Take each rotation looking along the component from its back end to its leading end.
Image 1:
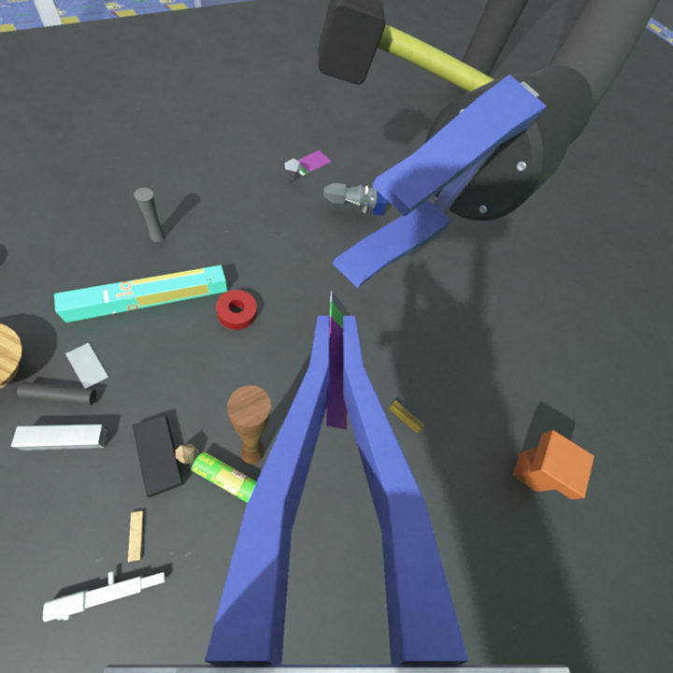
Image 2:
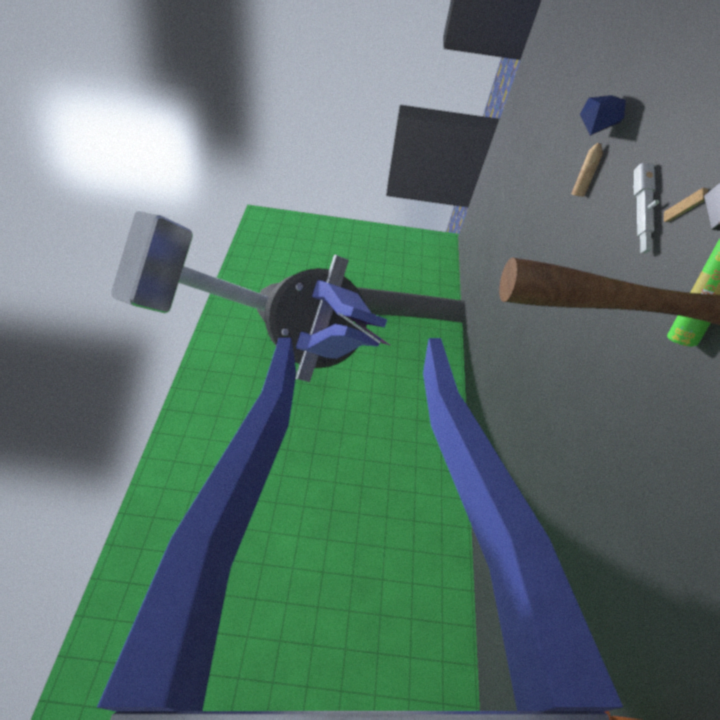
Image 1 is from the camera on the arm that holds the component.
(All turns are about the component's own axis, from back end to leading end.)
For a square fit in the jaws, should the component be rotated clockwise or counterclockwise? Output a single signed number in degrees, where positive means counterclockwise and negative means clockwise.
-18
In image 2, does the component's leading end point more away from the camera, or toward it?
Toward
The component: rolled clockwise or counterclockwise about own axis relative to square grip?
Counterclockwise
